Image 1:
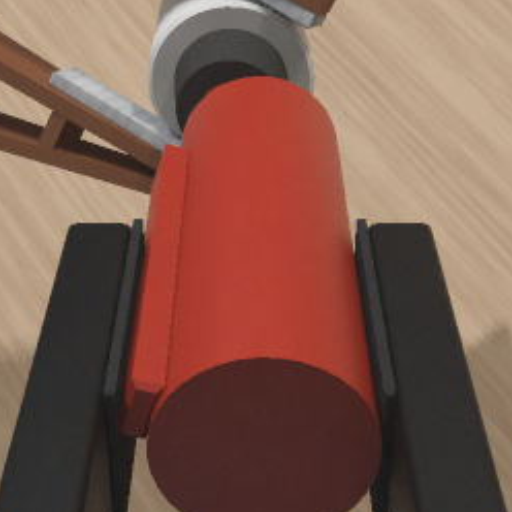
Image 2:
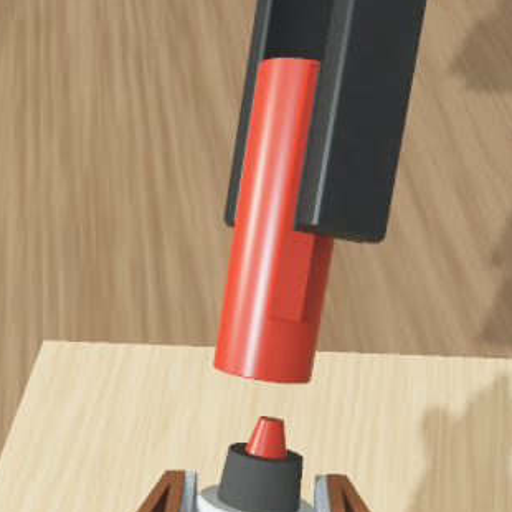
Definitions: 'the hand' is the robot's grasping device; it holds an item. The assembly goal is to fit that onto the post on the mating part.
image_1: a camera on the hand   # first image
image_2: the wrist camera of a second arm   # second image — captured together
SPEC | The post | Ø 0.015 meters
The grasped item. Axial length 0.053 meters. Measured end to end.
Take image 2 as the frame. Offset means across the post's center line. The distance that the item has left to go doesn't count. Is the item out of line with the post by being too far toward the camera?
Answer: No
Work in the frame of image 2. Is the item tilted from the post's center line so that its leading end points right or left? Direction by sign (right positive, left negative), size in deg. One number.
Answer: 0
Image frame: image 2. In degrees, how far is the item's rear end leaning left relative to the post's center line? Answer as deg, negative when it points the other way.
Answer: 0
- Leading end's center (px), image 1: [259, 148]
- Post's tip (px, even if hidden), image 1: [229, 132]
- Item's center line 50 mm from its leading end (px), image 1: [263, 430]
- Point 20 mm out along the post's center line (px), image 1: [226, 212]
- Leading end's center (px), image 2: [261, 374]
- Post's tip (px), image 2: [271, 419]
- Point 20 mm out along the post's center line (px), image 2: [289, 307]
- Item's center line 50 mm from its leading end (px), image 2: [307, 90]
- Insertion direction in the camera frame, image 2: [-0.16, 0.98, 0.11]
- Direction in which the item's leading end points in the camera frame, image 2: [-0.16, 0.98, 0.11]
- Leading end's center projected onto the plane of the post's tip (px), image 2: [255, 414]
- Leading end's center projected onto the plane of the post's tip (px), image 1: [258, 121]
